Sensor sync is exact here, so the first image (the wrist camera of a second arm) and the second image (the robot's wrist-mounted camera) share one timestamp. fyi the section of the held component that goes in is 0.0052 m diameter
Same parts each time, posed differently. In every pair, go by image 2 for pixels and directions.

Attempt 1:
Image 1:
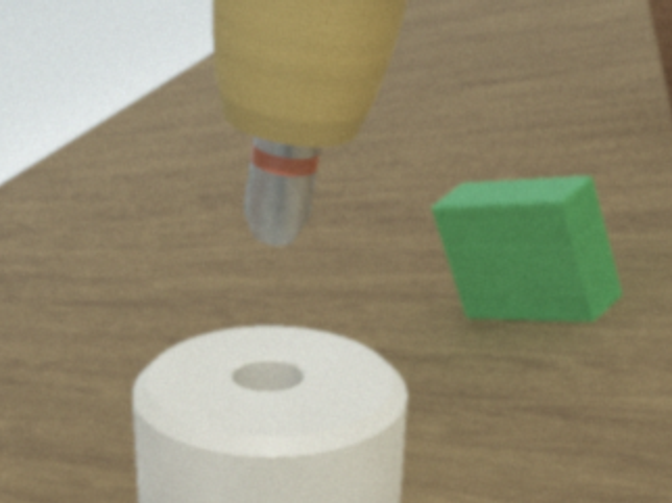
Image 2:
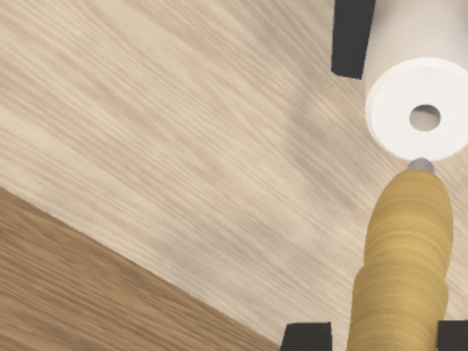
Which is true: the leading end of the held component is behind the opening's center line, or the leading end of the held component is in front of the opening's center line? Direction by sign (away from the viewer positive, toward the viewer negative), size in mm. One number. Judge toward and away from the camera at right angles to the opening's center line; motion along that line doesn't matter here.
2.8

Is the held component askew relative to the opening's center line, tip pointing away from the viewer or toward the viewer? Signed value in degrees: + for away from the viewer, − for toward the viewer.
3

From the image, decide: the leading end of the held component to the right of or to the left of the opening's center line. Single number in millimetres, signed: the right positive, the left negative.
-1.2

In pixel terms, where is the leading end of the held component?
(421, 165)

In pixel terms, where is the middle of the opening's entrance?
(425, 118)

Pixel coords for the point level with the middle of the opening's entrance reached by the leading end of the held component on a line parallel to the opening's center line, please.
(419, 132)

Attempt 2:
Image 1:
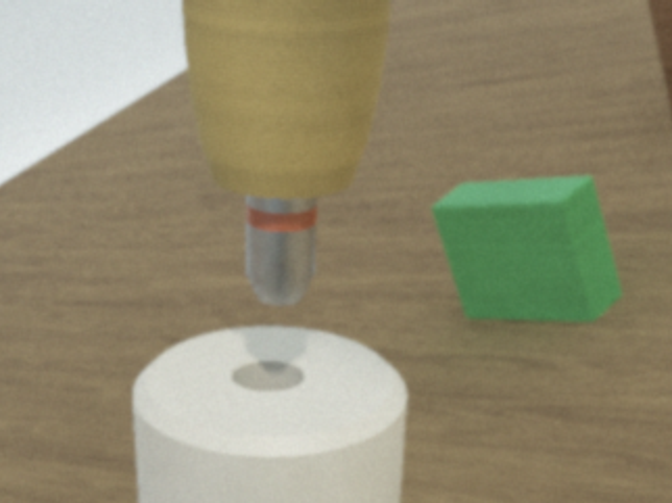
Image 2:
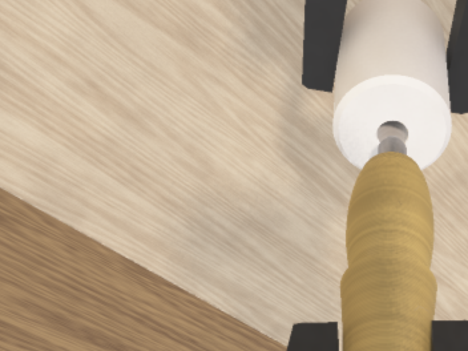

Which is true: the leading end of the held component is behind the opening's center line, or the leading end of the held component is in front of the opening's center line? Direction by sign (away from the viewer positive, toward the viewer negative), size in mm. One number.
-4.1

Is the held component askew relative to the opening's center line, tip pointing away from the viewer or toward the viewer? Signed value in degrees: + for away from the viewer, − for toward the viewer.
-2

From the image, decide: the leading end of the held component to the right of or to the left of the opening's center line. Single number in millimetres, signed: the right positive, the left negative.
-0.1

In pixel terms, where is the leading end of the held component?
(392, 143)

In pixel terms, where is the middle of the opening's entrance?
(392, 134)

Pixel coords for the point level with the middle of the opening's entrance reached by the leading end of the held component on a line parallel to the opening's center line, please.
(391, 116)
